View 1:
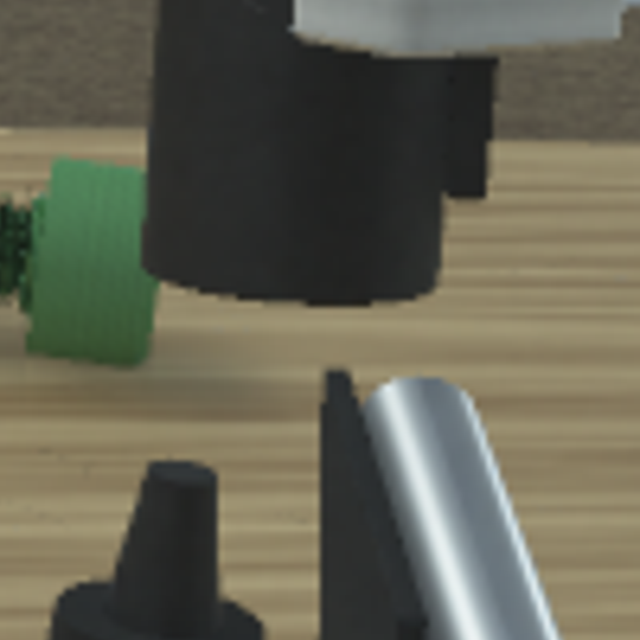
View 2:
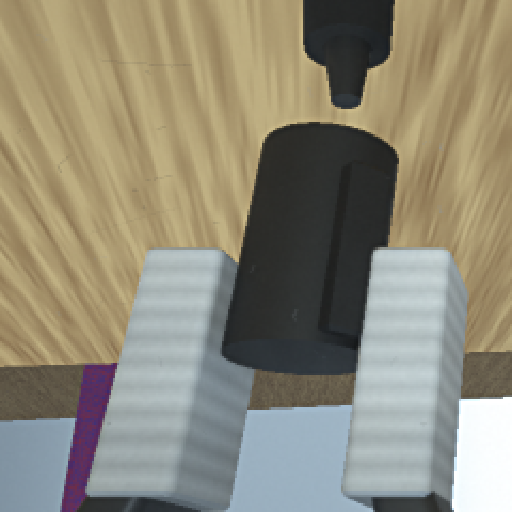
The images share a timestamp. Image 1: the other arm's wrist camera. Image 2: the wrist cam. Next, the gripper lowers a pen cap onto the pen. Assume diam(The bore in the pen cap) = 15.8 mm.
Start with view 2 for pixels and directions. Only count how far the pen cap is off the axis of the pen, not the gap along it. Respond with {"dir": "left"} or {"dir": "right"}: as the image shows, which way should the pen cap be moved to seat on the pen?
{"dir": "right"}
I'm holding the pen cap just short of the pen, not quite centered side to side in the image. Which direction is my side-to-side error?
Leftward.
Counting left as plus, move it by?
-1.6 mm
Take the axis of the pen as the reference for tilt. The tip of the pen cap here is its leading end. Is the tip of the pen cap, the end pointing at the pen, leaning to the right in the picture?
Yes
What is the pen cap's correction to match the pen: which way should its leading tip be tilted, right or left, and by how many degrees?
Left, 6 degrees
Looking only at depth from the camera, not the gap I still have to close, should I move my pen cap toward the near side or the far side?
Toward the far side.
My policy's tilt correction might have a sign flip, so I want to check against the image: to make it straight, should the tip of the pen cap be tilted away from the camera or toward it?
The tip should be tilted away from the camera.
